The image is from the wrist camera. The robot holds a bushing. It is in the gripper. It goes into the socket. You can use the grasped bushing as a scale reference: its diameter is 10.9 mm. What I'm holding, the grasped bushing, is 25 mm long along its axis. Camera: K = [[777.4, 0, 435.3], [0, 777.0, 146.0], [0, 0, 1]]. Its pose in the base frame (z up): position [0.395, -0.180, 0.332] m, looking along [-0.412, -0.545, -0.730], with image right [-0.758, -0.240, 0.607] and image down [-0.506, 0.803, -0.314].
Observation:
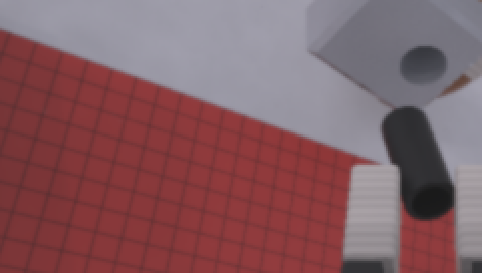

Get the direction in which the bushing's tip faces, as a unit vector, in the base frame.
[0.19, -0.85, -0.50]
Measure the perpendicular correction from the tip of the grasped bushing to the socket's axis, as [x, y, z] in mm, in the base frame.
[-2.4, -3.1, 6.0]
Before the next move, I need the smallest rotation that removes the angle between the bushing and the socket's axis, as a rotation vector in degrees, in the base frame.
[-5, 1, -4]
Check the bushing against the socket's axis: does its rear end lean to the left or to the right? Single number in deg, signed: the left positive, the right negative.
-7
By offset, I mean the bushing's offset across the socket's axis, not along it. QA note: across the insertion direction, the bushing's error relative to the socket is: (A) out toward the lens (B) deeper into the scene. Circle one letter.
B
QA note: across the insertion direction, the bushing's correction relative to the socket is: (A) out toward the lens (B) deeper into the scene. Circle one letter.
A
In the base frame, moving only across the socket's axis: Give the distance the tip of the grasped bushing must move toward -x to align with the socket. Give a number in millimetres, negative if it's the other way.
2
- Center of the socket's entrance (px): [423, 66]
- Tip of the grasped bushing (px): [404, 126]
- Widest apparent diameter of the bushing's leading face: 49 px
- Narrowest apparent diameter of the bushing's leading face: 38 px
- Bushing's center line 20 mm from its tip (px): [425, 185]
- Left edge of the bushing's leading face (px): [380, 132]
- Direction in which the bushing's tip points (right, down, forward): [-0.24, -0.62, 0.75]
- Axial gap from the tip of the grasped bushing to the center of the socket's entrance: 18 mm
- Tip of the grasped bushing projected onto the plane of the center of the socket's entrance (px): [397, 80]
